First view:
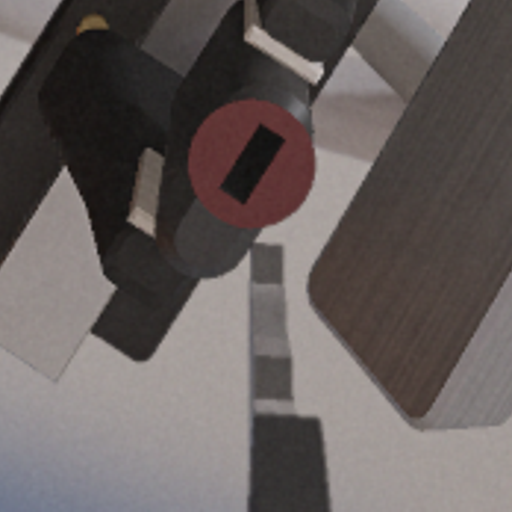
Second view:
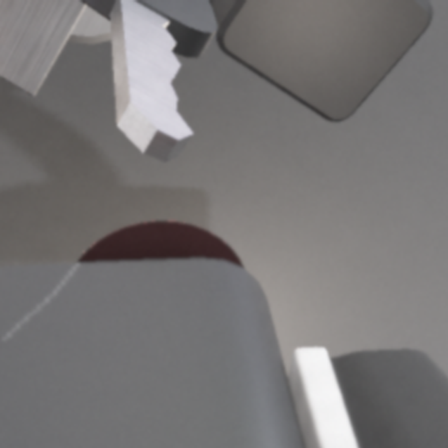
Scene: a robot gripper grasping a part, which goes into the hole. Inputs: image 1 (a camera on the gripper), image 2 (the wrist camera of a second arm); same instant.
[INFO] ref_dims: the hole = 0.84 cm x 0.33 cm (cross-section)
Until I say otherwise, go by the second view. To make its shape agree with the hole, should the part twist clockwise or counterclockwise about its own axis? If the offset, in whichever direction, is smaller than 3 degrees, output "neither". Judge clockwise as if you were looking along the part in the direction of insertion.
clockwise
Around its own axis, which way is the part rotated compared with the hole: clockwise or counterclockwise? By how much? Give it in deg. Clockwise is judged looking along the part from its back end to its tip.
29 degrees counterclockwise
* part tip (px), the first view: (265,262)
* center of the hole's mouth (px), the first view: (252,163)
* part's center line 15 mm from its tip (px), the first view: (269,367)
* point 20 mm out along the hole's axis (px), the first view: (254,261)
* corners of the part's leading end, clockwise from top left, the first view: (250,248), (281,250), (280,276), (249,274)
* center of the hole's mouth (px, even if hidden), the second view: (156,299)
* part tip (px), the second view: (160,146)
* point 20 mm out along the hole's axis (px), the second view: (142,163)
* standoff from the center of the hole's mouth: 23.4 mm
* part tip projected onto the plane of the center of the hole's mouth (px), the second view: (182,299)
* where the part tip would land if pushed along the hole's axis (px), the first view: (261,148)
